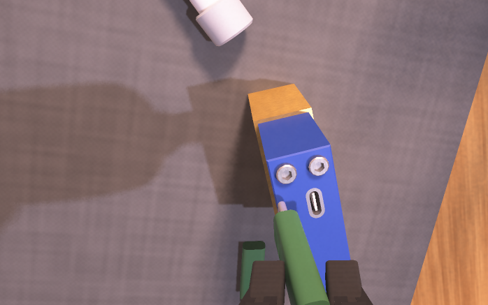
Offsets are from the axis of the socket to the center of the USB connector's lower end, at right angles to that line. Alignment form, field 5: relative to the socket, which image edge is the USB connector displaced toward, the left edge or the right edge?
Left edge
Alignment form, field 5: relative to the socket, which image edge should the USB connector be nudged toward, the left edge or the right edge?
Right edge
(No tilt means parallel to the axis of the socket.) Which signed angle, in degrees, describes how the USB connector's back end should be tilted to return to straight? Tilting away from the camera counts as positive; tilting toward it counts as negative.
-8°
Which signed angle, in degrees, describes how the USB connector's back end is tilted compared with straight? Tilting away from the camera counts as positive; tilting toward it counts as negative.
+8°
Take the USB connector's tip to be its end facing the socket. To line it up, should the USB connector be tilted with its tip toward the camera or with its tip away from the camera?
Tilt it 8° with its tip away from the camera.
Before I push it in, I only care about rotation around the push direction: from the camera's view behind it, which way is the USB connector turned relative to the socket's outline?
Clockwise
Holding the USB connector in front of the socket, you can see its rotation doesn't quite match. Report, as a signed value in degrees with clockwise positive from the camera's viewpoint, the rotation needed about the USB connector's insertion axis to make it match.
-8 degrees
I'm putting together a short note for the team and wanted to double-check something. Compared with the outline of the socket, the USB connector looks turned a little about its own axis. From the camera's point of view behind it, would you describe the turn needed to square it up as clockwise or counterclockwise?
Counterclockwise
